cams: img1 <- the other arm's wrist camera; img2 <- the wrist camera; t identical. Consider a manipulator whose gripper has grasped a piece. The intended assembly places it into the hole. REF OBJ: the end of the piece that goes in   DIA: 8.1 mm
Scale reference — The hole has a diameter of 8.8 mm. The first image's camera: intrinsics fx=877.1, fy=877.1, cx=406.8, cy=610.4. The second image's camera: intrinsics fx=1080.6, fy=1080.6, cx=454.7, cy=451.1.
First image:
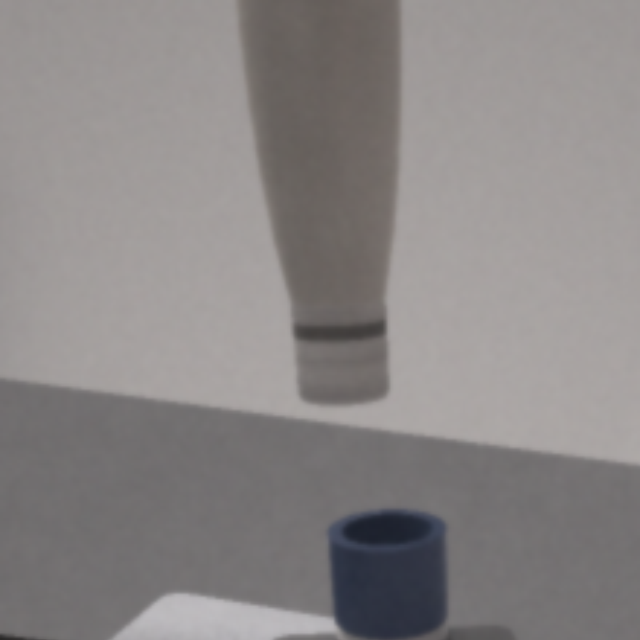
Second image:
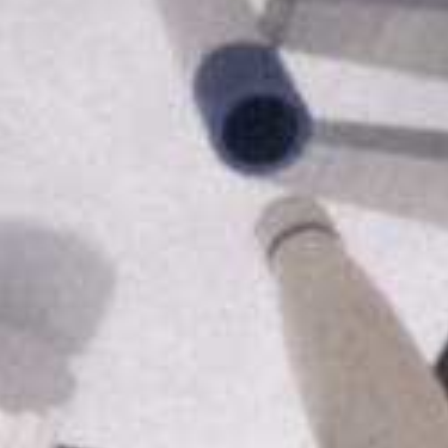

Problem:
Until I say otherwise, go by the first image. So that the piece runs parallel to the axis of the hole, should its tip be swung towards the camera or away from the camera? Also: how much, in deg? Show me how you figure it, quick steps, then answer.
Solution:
If it were straight, the piece would be seen about 78° from end-on
It's seen about 78° from end-on
Its tail end leans 78 - 78 = 0°
=> 0°
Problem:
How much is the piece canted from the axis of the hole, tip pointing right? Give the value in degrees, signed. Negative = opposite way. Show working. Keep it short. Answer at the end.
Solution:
Tip at (344, 396)
20 mm back along its center line: (327, 141)
If it were straight, that would be at (327, 141)
The difference has a component of 0.0 px left
At about 12.68 px/mm, that's 0.0 / 12.68 = 0.0 mm
Its tail end leans asin(0.0 / 20) = 0° that way
=> 0
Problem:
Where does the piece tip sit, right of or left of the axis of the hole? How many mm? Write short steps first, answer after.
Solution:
Tip at (344, 396), hole at (387, 529)
Gap along the axis ≈ 13.0 mm
Pushed straight in, it lands at (353, 533)
Its miss has a component of 34.1 px left
Scale that way ≈ 10.44 px/mm
Offset = 34.1 / 10.44 = 3.3 mm
=> left, 3.3 mm
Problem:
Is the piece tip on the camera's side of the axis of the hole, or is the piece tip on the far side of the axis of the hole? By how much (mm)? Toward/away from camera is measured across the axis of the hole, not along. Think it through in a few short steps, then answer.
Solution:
The first image: tip at (344, 396), hole at (387, 529)
The second image: tip at (291, 225), hole at (261, 130)
Let g be the gap along the axis, d the offset away from the first image's camera, and s the offset to the right in the first image
s ≈ -3.3 mm
In the first image it looks 11.9 mm out along the axis: 0.94 g + 0.35 d + 0.01 s = 11.9
In the second image it looks -1.4 mm across the axis (right is positive): -0.78 d + 0.63 s = -1.4
Solving: g = 13.0 mm, d = -0.9 mm
=> camera's side, 0.9 mm
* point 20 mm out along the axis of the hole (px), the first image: (377, 311)
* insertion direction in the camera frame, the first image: [0.03, 0.90, 0.43]
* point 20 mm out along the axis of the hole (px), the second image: (311, 237)
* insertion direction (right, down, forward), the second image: [-0.36, -0.71, 0.61]
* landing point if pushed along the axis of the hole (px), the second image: (260, 157)
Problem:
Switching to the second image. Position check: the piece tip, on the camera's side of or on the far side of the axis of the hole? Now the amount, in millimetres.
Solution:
far side, 3.1 mm
